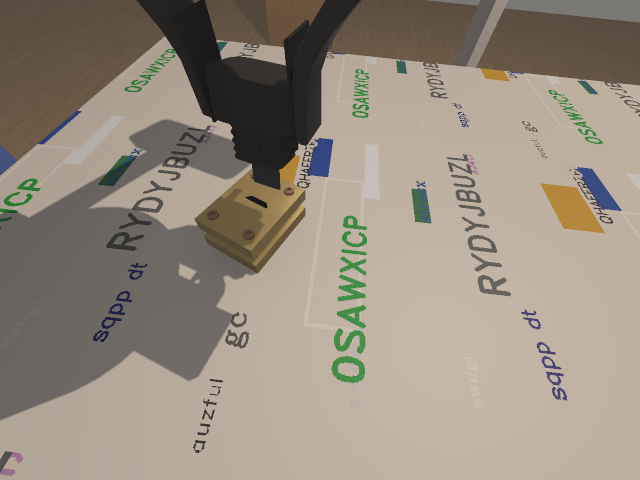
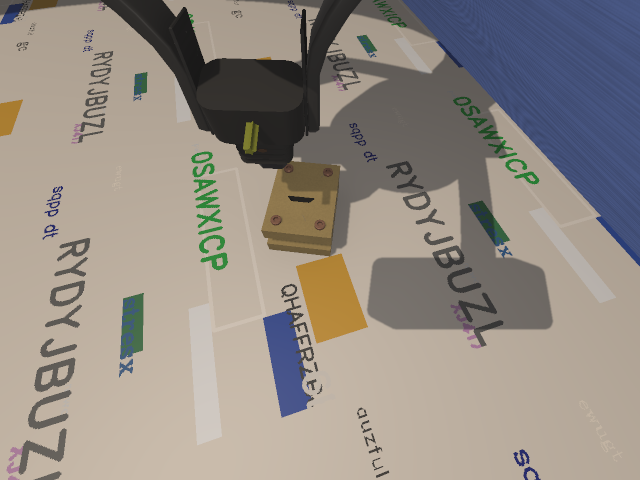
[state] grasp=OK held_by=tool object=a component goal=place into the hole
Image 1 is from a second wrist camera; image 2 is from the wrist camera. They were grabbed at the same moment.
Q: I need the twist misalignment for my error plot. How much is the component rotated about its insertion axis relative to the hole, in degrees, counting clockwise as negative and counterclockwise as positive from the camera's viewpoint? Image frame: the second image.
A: 7°
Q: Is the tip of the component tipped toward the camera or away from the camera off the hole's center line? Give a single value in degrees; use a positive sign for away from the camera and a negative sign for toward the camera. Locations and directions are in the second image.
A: 9
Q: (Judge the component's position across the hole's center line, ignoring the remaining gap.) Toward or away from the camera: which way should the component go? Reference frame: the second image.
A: Toward the camera
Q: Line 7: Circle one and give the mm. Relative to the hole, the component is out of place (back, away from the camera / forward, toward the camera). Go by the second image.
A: Back, away from the camera, 5.7 mm
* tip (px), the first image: x=268, y=184
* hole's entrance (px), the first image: x=257, y=201
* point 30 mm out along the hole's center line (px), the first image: x=245, y=145
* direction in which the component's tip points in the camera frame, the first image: [-0.08, 0.70, 0.71]
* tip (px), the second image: x=273, y=166
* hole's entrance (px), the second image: x=300, y=199
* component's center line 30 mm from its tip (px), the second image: x=258, y=110
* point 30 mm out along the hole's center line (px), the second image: x=294, y=151
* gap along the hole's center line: 17.9 mm
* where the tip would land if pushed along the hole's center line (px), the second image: x=279, y=193
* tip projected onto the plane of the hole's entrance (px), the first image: x=272, y=214
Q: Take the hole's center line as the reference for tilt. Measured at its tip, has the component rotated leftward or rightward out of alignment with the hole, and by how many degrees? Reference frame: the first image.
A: Leftward, 4°
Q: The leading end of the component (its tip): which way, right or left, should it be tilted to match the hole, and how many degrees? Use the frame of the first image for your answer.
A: Right, 4°
